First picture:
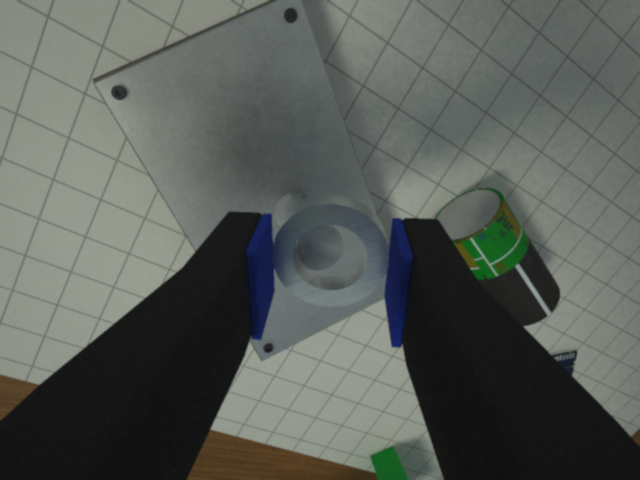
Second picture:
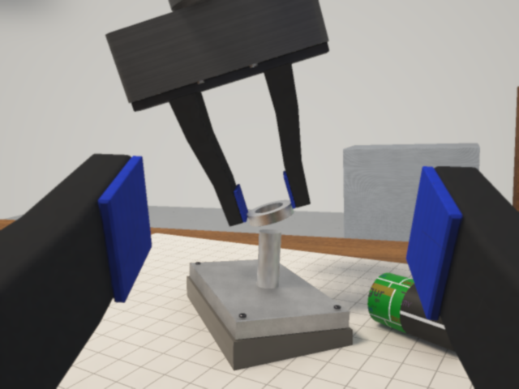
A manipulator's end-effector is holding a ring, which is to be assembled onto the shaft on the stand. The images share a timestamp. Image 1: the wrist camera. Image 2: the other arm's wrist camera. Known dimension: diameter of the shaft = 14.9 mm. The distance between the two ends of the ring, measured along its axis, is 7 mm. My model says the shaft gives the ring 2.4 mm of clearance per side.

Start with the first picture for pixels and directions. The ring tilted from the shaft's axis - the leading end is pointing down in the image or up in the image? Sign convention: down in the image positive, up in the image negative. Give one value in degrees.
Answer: -5

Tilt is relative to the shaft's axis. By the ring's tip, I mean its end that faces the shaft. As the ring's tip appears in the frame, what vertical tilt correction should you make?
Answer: Tip tilted down

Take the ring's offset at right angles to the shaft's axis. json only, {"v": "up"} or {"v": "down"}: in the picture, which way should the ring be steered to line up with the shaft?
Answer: {"v": "down"}

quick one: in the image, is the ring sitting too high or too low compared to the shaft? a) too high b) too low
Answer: a

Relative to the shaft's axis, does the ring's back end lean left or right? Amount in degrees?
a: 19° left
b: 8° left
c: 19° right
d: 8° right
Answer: a

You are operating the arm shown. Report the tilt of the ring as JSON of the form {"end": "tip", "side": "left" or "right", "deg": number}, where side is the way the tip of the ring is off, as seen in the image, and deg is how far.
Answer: {"end": "tip", "side": "right", "deg": 19}
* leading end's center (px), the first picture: (330,246)
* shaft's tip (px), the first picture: (320,247)
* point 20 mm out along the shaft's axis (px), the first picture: (341,276)
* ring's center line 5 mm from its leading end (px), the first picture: (330,254)
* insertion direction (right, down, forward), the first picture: [-0.25, -0.36, 0.90]
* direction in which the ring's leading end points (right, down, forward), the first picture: [0.08, -0.46, 0.89]
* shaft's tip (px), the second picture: (270,231)
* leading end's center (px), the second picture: (272,218)
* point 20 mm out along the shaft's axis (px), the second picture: (271,201)
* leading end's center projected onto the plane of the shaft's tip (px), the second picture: (271,230)
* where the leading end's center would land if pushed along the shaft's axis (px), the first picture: (322,235)
